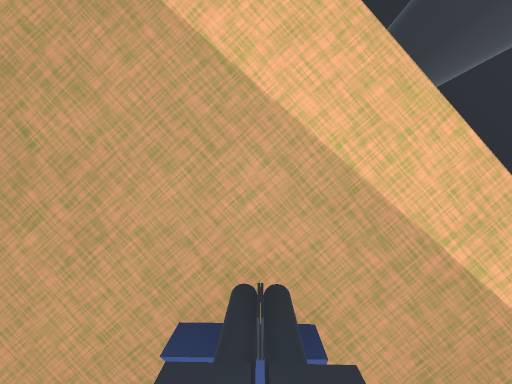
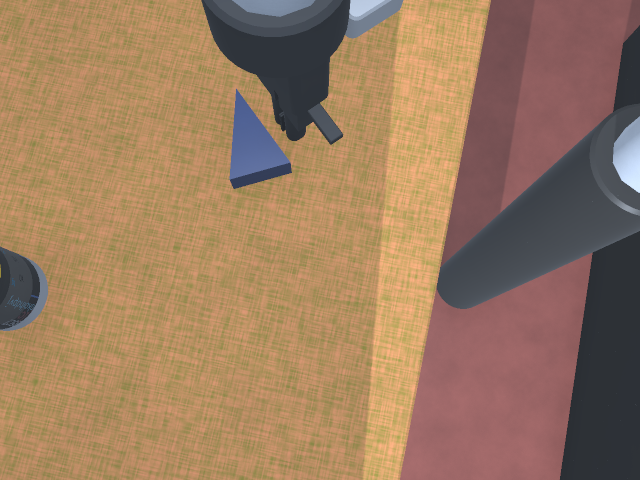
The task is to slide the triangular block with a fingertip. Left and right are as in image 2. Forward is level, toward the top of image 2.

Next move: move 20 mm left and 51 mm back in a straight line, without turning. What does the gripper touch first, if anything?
The triangular block
